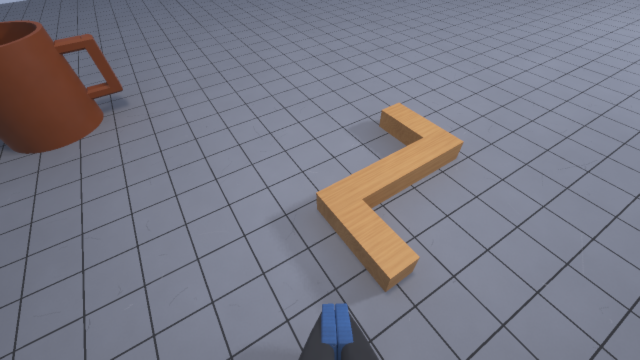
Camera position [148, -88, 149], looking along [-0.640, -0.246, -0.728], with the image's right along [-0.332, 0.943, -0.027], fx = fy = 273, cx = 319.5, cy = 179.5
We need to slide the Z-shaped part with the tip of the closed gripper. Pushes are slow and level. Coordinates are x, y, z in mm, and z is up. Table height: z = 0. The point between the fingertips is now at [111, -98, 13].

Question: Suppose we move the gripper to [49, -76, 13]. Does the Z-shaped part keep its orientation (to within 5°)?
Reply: No
